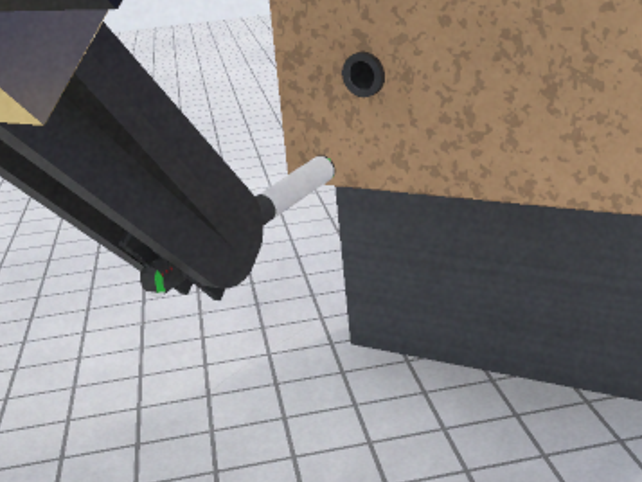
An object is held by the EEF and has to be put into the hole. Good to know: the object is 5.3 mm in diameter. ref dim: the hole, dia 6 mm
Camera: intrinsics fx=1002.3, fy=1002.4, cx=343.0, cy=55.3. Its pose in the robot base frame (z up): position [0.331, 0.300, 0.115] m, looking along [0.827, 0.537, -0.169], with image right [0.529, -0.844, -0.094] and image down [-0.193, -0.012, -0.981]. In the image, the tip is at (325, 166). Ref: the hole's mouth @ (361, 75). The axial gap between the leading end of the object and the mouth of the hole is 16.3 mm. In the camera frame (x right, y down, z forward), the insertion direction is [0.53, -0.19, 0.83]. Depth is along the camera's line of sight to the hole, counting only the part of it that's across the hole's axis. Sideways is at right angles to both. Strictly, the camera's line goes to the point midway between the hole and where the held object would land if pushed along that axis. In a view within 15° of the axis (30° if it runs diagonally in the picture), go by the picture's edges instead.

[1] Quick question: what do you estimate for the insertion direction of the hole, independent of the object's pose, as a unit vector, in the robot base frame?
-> [1.00, 0.00, 0.00]
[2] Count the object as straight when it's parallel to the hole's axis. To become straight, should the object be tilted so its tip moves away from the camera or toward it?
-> It should be tilted so its tip moves away from the camera.
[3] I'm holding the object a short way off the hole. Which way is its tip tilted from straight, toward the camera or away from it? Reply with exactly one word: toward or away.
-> toward
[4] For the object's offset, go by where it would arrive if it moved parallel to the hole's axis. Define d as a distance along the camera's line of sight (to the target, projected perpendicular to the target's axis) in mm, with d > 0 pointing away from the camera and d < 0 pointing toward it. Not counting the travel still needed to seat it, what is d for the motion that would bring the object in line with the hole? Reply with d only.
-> -5.9
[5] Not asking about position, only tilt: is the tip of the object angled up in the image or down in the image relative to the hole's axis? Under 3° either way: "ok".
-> up
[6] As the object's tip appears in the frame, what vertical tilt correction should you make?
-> Tip tilted down
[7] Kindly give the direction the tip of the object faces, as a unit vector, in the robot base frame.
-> [1.00, 0.00, 0.08]
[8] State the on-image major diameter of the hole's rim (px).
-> 29 px
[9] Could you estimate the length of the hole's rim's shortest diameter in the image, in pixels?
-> 24 px
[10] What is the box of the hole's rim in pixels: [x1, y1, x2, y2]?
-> [349, 61, 373, 89]
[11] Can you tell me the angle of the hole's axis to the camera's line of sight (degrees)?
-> 33.7°
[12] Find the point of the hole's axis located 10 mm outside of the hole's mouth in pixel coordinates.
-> (335, 85)
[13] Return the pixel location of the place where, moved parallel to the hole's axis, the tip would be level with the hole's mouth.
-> (367, 144)
